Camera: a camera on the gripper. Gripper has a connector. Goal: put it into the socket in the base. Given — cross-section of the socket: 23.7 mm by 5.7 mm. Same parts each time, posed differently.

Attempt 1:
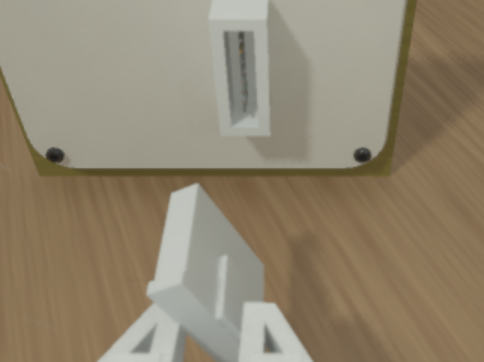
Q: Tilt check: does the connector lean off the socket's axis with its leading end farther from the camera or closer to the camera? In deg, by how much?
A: 4 degrees farther
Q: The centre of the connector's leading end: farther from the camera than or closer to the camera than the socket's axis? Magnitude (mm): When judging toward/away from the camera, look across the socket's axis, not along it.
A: 12 mm farther
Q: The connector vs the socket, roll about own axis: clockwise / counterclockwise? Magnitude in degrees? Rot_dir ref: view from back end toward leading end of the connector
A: 26 degrees counterclockwise
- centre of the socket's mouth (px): (241, 82)

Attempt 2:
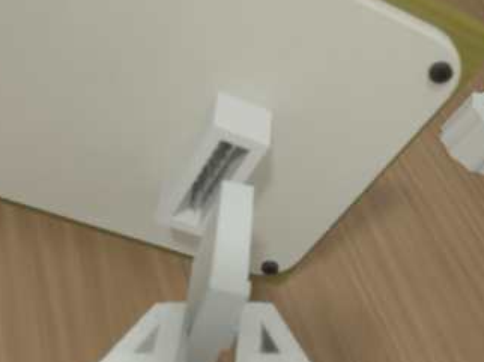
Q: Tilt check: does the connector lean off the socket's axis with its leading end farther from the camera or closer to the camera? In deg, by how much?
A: 0 degrees
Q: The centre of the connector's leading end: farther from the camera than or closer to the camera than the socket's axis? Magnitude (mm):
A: 0 mm
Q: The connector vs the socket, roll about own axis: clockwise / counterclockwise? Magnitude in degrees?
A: 10 degrees counterclockwise
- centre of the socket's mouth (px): (208, 186)

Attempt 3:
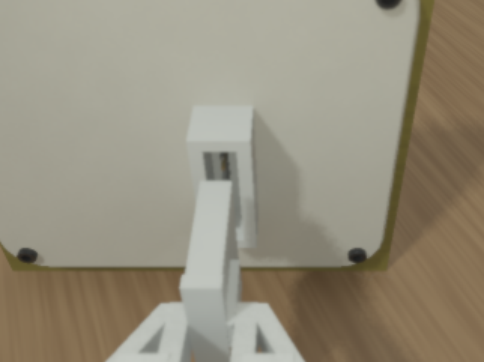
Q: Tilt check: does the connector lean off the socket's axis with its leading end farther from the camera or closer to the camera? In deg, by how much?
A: 0 degrees
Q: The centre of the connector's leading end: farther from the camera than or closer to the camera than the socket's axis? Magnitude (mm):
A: 0 mm
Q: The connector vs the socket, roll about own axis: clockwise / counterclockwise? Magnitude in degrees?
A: 0 degrees
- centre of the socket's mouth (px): (224, 199)

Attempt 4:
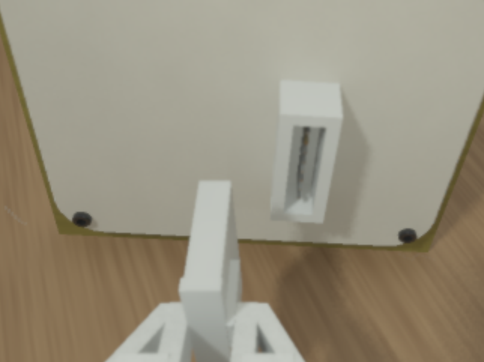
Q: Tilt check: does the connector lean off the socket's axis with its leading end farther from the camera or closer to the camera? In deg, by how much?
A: 0 degrees
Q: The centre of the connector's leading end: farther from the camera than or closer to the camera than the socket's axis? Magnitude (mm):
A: 2 mm farther
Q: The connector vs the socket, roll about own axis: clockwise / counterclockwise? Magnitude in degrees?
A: 5 degrees counterclockwise
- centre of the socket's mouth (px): (303, 173)

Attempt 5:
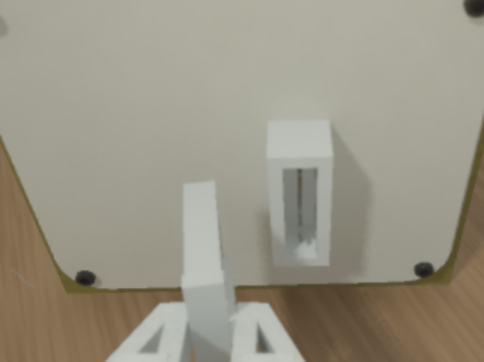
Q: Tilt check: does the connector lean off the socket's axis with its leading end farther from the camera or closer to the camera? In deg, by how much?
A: 1 degree farther
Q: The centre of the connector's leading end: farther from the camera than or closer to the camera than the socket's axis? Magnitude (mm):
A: 2 mm farther
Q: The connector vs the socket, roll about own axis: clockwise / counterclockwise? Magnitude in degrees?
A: 1 degree clockwise
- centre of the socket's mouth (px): (300, 216)

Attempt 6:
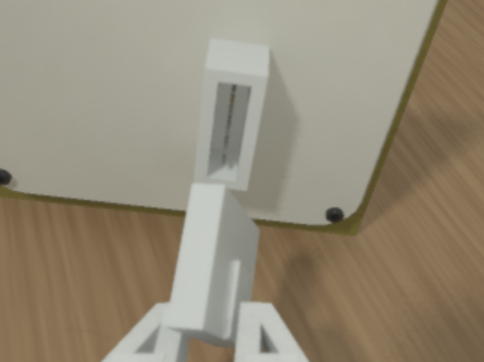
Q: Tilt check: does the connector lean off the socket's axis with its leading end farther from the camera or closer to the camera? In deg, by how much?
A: 24 degrees closer
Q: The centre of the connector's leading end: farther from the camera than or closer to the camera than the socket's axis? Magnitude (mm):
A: 2 mm farther
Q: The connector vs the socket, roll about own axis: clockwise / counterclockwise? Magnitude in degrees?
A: 19 degrees counterclockwise
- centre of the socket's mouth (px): (227, 135)

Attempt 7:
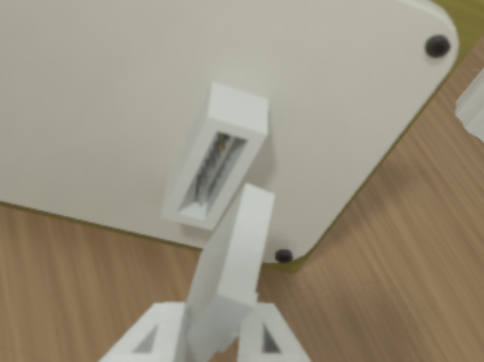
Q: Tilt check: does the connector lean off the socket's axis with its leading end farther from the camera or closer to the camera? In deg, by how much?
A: 1 degree closer
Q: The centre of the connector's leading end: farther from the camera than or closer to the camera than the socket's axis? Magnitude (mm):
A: 1 mm farther
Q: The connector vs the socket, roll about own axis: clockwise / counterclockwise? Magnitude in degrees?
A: 1 degree clockwise
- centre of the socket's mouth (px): (210, 178)
